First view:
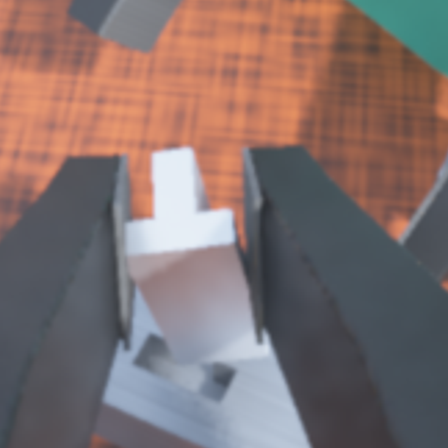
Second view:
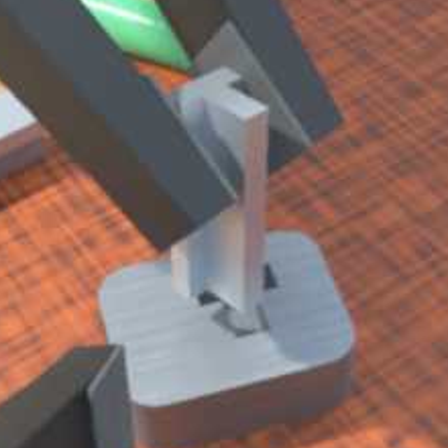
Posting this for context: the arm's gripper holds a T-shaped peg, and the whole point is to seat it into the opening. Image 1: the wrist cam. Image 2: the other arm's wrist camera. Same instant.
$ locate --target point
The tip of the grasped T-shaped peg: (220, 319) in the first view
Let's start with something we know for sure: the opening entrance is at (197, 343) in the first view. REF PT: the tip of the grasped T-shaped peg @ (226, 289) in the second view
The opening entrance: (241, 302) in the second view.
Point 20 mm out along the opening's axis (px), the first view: (195, 291)
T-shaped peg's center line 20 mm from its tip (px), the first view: (203, 274)
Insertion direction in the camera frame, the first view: [0.07, 0.57, 0.82]
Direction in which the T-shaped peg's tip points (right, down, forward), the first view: [0.22, 0.48, 0.85]
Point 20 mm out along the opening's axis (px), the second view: (238, 243)
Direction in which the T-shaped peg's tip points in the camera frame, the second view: [-0.03, 0.70, 0.72]
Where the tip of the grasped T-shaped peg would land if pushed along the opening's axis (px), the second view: (228, 314)
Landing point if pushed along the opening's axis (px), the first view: (220, 341)

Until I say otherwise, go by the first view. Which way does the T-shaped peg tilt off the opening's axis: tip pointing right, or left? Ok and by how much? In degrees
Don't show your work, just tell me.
9° right

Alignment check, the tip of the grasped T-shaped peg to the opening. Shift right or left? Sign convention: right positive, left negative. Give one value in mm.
-4.5

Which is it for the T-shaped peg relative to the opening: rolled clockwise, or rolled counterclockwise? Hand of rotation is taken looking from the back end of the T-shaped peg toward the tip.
Counterclockwise

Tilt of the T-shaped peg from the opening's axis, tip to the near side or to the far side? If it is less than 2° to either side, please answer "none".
Far side

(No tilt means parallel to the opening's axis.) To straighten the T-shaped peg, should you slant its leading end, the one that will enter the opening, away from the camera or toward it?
toward
